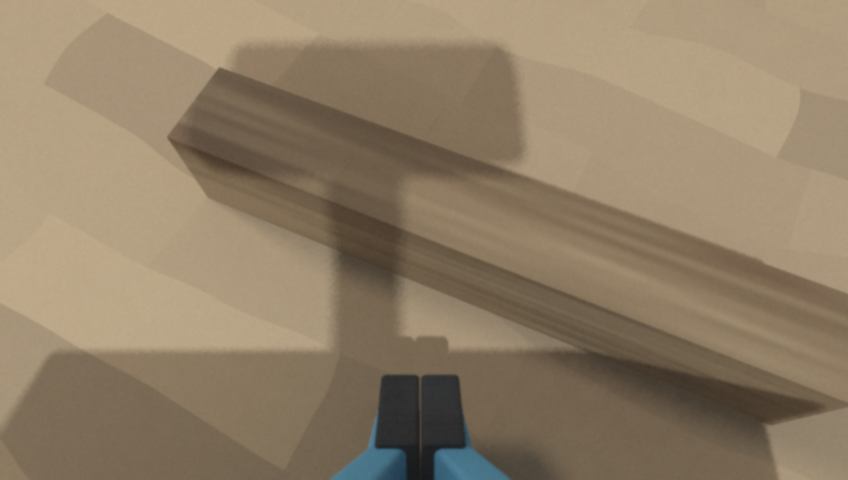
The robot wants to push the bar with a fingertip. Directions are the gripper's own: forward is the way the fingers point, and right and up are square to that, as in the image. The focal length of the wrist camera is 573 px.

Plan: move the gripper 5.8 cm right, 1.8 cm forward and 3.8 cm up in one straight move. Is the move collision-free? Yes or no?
No
